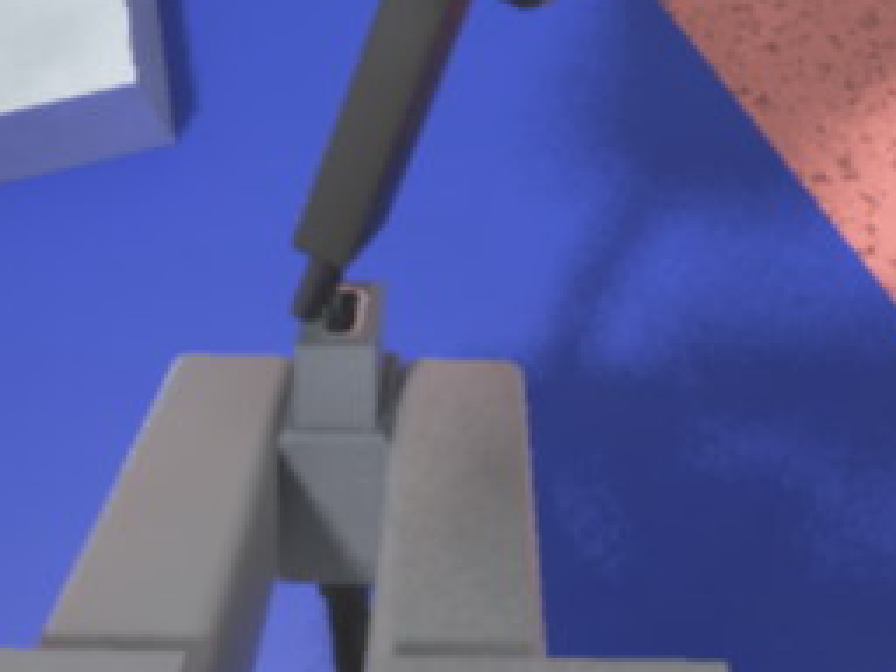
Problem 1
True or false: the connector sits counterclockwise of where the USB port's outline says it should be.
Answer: False.
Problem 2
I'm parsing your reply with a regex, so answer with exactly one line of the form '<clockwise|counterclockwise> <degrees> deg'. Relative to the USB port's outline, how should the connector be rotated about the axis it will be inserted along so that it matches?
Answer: counterclockwise 13 deg
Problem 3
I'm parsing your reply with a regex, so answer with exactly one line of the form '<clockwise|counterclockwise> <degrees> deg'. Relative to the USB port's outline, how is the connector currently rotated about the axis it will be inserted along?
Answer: clockwise 13 deg
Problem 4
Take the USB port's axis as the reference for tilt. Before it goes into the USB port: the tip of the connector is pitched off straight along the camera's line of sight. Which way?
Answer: Away from the lens
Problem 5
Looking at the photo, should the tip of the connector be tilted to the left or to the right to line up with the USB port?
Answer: To the right.
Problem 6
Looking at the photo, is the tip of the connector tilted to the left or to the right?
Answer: To the left.
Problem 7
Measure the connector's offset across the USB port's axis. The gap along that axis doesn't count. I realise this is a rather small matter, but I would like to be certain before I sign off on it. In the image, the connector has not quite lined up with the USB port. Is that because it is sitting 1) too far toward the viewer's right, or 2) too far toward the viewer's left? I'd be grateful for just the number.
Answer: 2
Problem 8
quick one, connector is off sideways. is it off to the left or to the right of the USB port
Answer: to the left
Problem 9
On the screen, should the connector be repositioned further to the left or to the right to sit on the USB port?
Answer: It should be repositioned further to the right.
